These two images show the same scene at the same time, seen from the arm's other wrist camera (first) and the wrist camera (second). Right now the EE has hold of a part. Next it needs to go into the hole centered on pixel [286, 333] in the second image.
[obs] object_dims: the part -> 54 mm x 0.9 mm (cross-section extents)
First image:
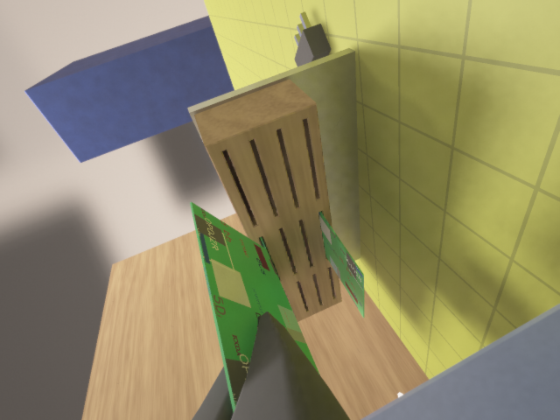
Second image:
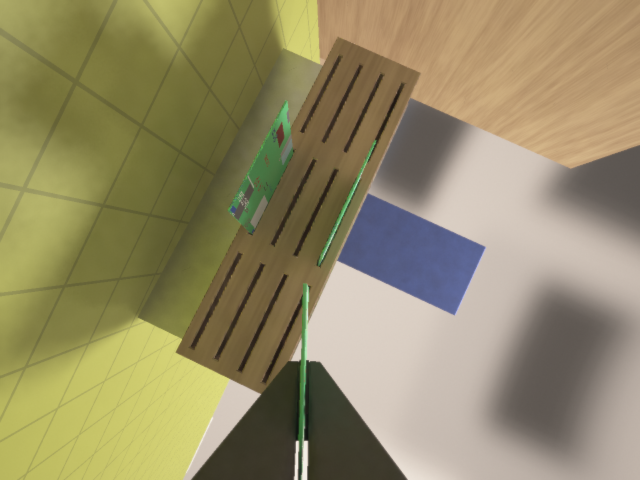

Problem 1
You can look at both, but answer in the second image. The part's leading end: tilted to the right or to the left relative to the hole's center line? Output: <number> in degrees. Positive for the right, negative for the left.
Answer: 0

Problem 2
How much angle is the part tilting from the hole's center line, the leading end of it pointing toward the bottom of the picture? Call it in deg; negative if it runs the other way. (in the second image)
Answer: 0

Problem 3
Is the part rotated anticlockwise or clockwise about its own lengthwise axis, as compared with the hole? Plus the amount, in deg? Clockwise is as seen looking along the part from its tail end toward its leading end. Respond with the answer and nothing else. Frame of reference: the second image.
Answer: anticlockwise, 24 deg

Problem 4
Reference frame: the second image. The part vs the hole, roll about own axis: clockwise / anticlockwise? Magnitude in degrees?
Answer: anticlockwise, 24 deg

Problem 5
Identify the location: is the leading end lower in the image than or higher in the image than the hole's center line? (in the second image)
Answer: lower

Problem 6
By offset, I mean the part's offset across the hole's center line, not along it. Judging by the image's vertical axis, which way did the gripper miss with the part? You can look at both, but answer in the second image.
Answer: Down

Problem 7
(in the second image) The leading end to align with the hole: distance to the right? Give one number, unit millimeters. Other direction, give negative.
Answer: -10.5

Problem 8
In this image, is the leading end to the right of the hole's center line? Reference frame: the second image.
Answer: yes
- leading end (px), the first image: (232, 228)
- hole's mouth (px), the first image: (242, 193)
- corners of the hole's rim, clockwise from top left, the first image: (222, 152), (226, 150), (257, 225), (253, 226)
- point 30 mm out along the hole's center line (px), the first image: (258, 231)
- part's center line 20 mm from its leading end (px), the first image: (243, 259)
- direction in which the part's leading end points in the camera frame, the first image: [-0.34, -0.63, 0.70]
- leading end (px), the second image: (306, 345)
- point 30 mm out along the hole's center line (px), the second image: (282, 340)
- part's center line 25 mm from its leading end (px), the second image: (305, 355)
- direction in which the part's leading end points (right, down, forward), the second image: [-0.03, 0.15, 0.99]
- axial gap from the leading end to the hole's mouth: 20.8 mm
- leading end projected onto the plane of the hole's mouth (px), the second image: (306, 339)
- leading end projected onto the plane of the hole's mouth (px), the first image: (224, 202)
